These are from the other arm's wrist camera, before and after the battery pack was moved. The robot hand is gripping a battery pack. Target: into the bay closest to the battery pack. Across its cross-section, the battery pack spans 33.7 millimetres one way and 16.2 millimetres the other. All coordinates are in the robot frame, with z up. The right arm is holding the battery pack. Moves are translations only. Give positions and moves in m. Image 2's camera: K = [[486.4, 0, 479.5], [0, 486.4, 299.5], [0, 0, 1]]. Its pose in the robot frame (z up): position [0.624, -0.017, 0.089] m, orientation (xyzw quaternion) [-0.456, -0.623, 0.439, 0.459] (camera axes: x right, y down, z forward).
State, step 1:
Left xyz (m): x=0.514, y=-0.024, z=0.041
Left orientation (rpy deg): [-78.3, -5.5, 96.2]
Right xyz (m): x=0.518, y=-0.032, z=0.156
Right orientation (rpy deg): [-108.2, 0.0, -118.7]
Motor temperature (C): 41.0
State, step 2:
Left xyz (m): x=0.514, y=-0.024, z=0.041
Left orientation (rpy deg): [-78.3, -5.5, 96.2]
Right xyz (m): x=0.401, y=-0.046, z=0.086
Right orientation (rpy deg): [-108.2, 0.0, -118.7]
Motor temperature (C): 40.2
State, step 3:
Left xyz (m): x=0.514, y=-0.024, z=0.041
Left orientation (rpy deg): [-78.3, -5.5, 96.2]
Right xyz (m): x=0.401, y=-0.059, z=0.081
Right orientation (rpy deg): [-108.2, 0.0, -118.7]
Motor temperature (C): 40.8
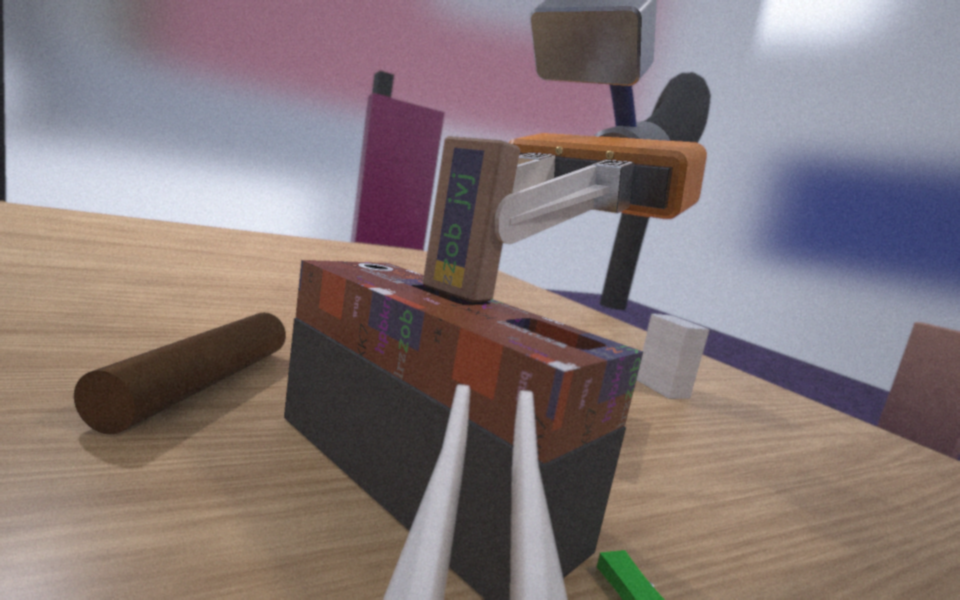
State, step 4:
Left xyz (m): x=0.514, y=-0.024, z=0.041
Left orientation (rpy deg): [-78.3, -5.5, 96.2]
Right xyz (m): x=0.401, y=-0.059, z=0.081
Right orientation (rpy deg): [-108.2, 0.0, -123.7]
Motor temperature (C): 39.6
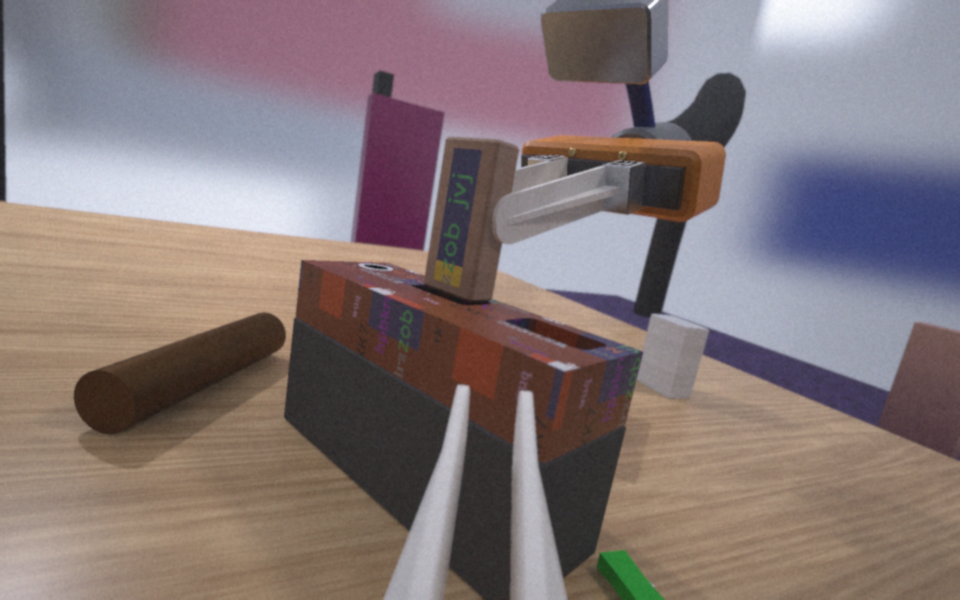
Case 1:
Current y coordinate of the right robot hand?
-0.059 m
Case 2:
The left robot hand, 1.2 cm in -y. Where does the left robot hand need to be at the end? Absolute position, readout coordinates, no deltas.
x=0.514, y=-0.036, z=0.041
